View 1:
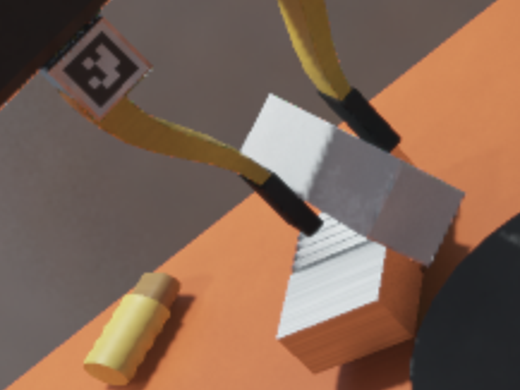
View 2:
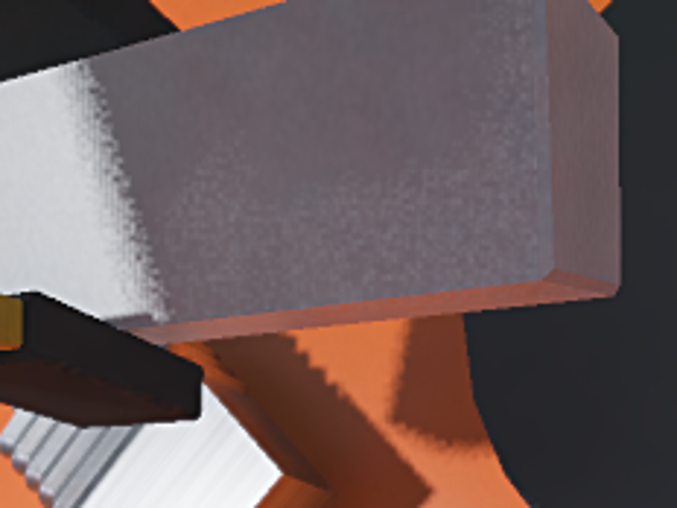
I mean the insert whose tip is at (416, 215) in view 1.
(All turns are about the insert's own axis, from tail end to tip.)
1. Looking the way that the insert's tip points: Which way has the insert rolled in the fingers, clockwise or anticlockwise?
Clockwise
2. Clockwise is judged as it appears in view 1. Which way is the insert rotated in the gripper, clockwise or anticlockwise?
Anticlockwise
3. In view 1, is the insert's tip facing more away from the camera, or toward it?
Toward
